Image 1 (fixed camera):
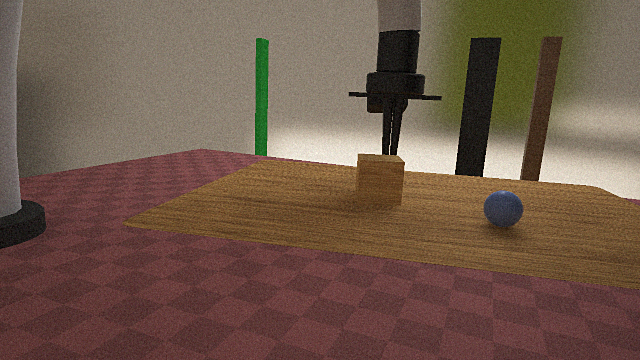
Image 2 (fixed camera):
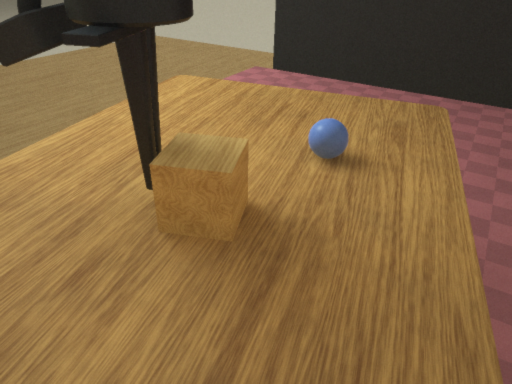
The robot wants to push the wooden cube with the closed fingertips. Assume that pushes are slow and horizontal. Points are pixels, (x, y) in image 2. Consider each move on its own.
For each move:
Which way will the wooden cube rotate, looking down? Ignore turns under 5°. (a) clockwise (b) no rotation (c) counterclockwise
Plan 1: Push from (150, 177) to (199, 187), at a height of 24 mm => b
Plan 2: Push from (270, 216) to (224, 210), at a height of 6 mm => b
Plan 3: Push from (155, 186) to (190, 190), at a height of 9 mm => a
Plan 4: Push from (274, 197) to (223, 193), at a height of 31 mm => a
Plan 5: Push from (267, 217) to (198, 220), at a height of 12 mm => a
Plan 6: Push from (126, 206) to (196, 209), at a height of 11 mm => c
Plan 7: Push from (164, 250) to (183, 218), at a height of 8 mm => a
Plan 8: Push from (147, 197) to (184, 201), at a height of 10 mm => b
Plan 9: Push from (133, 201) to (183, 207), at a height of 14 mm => c
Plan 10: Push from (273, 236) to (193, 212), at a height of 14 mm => a
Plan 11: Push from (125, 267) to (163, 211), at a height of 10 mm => a
